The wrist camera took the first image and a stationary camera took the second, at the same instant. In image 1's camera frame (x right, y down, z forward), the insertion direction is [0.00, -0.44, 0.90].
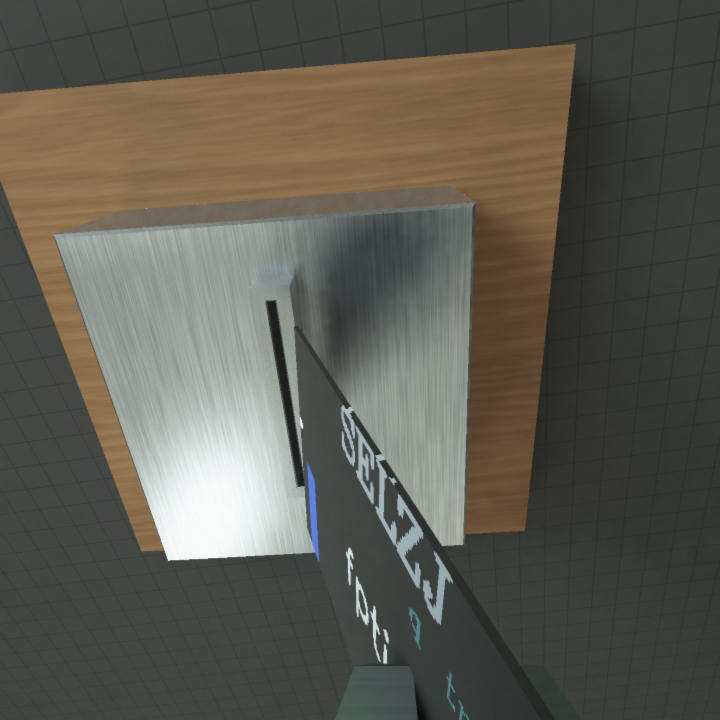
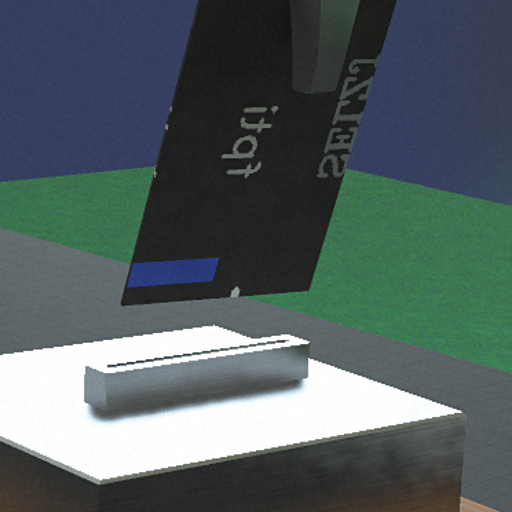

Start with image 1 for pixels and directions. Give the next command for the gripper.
Tilt the grasped item's tail end 18.4° to the left and 6.0° away from the viewer, pivoting on its tip. Turn it 4.2° anticlockwise, as seen from its tail end. Move the grasped item 5 mm to the left and 2 mm away from the viewer. Then slide it straight in.
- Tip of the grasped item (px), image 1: (302, 436)
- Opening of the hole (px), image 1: (287, 403)
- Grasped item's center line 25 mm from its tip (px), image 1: (334, 509)
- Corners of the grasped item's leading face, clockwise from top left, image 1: (294, 332), (298, 331), (310, 522), (306, 523)
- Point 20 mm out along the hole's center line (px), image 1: (275, 451)
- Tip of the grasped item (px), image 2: (217, 297)
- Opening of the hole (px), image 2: (200, 353)
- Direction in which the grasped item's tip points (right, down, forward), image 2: [-0.30, 0.82, 0.49]
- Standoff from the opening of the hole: 15 mm
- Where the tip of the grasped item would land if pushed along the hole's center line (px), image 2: (214, 358)
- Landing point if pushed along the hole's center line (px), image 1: (309, 402)
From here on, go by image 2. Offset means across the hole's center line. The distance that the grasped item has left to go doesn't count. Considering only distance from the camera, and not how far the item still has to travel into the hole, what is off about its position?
It is too close to the camera
